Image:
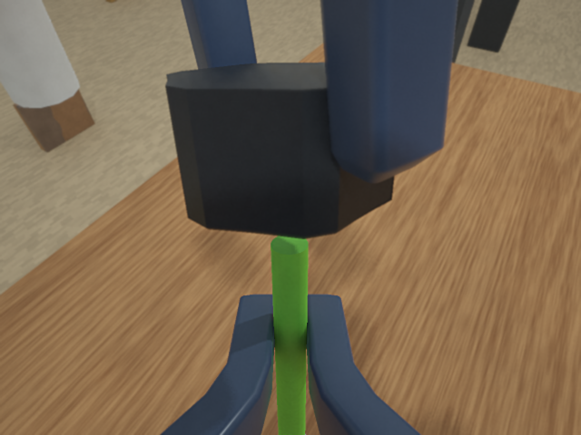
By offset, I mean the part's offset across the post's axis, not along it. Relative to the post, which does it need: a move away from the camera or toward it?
away

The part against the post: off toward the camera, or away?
toward the camera

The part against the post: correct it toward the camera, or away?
away

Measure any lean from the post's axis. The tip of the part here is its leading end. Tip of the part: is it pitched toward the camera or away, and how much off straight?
Toward, 2°

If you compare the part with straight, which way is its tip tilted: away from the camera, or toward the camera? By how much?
Toward the camera, 2 degrees
